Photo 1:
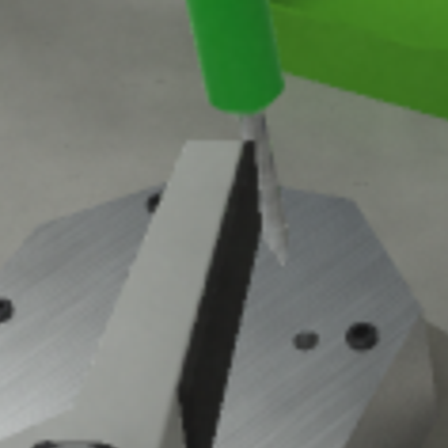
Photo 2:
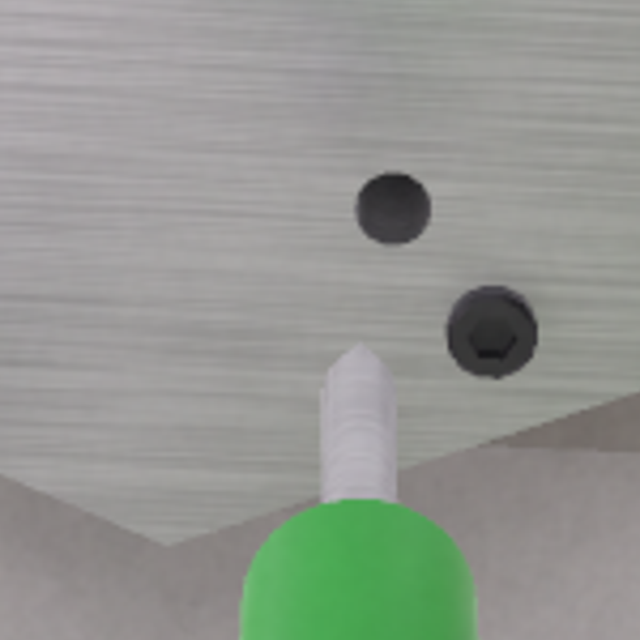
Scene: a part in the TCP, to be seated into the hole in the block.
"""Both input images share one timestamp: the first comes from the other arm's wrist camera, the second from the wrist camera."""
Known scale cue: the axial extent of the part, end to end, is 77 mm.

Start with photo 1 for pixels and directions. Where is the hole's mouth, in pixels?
(306, 340)
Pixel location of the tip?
(283, 263)
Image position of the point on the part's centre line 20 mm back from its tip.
(256, 141)
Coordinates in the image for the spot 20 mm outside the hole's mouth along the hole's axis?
(282, 229)
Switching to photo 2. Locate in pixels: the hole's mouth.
(393, 209)
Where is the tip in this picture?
(359, 348)
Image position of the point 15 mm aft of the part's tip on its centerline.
(359, 479)
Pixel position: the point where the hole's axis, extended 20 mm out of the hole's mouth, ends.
(396, 365)
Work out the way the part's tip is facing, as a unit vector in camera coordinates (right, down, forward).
[0.00, -0.47, 0.89]
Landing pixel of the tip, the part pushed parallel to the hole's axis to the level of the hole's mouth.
(359, 226)
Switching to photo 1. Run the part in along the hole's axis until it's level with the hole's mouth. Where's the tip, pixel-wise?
(302, 350)
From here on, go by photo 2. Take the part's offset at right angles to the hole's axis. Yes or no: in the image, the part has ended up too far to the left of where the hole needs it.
Yes
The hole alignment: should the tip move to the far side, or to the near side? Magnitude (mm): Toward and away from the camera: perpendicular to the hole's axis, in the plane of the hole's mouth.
Near side, 0.9 mm
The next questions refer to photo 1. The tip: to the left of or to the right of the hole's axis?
Left
